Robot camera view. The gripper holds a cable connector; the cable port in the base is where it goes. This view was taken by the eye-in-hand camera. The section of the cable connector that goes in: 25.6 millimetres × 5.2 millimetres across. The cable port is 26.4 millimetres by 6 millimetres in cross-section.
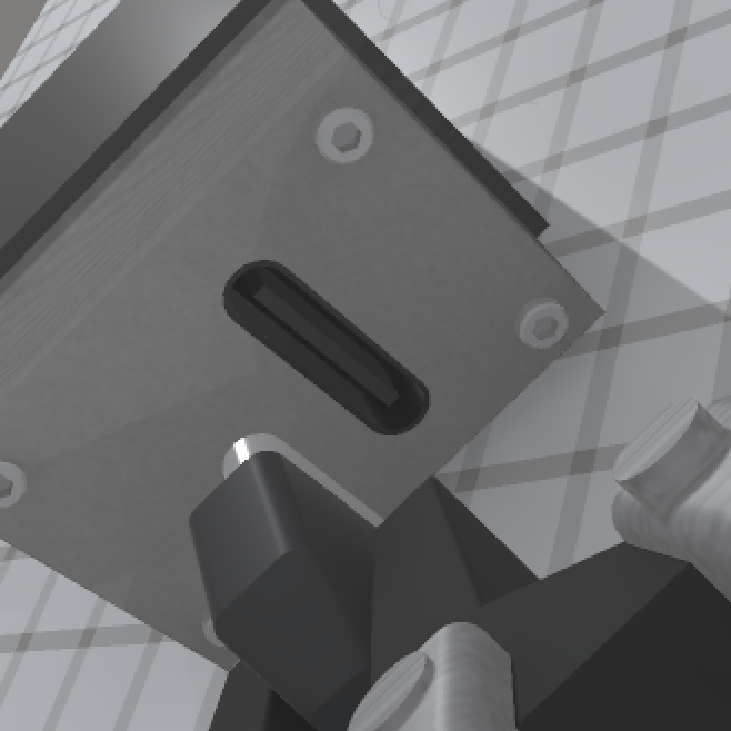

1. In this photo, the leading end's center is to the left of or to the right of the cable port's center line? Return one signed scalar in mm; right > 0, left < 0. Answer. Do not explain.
-6
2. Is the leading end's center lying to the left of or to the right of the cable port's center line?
left
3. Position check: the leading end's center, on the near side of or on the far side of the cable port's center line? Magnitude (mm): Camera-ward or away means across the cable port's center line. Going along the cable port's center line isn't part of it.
near side, 4 mm
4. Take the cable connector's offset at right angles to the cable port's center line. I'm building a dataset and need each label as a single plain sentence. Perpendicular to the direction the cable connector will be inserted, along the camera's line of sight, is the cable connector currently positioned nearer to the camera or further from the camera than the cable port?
It is positioned nearer to the camera.
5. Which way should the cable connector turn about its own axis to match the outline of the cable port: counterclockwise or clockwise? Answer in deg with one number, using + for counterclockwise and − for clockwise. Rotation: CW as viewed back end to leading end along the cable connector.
1
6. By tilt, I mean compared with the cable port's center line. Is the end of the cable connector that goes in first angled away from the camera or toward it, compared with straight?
away
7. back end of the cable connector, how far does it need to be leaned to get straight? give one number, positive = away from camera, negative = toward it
+2°
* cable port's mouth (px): (331, 352)
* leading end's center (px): (345, 529)
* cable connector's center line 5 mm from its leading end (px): (361, 566)
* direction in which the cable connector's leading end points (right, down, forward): [-0.29, -0.44, 0.85]
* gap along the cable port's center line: 30 mm
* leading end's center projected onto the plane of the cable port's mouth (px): (266, 350)
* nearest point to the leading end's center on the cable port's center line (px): (423, 527)
